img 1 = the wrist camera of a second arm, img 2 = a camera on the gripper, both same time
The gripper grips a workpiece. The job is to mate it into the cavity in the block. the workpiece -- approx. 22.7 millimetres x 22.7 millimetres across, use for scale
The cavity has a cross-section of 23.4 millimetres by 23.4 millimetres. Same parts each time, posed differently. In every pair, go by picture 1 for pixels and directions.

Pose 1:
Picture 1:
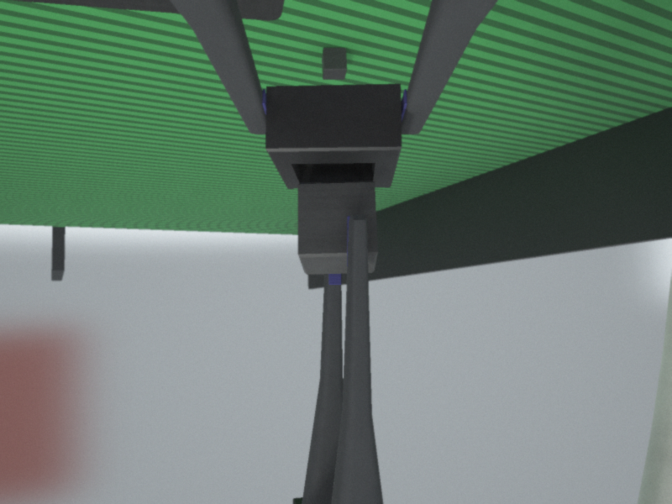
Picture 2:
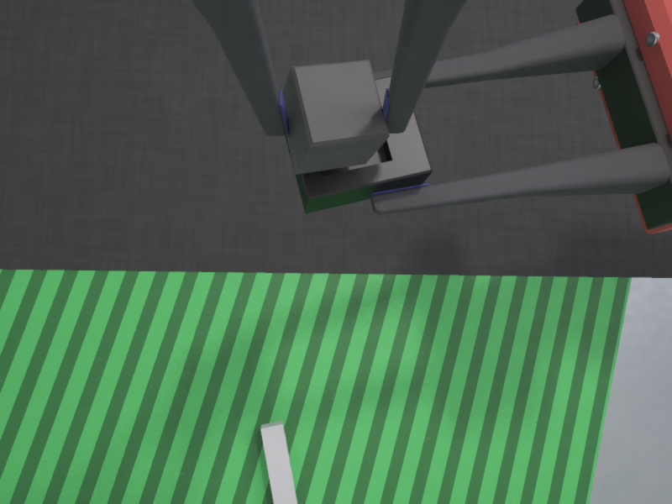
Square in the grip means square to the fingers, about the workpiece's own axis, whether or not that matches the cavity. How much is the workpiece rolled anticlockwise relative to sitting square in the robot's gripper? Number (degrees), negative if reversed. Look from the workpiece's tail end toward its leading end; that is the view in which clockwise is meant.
13
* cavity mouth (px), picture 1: (334, 174)
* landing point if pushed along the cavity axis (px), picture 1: (337, 182)

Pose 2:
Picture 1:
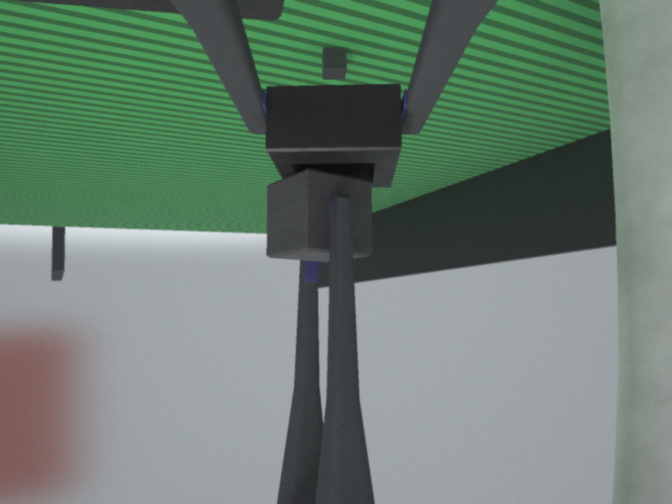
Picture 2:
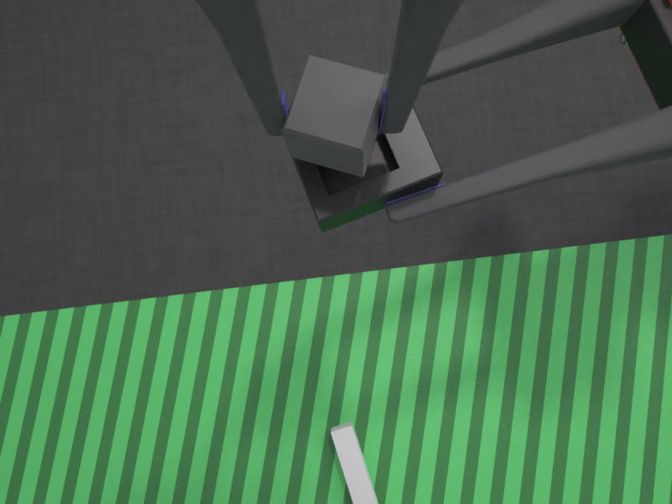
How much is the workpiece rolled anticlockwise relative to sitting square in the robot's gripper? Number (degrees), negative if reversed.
-19
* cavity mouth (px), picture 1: (334, 174)
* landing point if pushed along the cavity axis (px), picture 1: (318, 176)

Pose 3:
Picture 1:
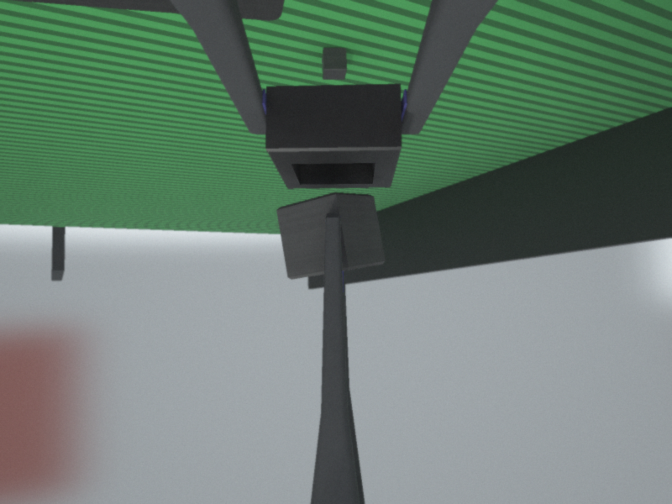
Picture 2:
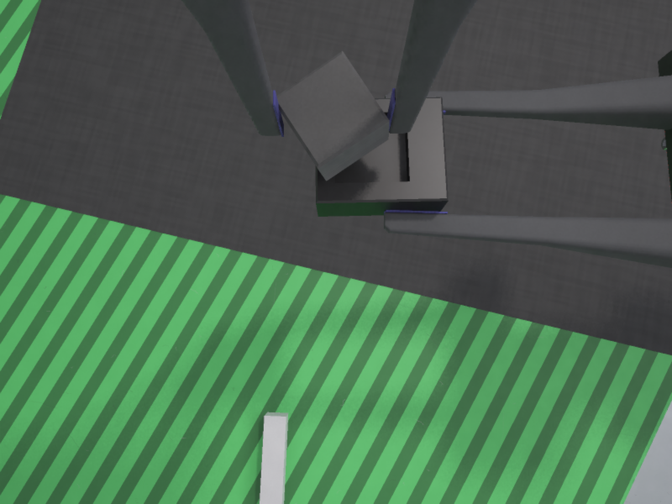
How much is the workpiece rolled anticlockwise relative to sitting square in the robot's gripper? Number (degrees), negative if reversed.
32
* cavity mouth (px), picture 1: (334, 174)
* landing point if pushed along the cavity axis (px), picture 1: (325, 183)
